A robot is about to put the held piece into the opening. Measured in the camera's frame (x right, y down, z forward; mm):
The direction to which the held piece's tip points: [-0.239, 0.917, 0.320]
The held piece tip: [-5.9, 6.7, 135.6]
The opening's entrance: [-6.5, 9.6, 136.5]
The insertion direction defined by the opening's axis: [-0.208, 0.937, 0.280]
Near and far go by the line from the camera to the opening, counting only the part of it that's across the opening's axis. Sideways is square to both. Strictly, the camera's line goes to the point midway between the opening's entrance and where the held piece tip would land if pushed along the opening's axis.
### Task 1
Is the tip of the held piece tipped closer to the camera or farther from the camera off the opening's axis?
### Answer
farther
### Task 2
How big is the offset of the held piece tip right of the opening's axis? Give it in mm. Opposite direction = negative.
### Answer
0.0
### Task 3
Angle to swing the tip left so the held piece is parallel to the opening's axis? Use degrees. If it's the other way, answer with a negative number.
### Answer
-2
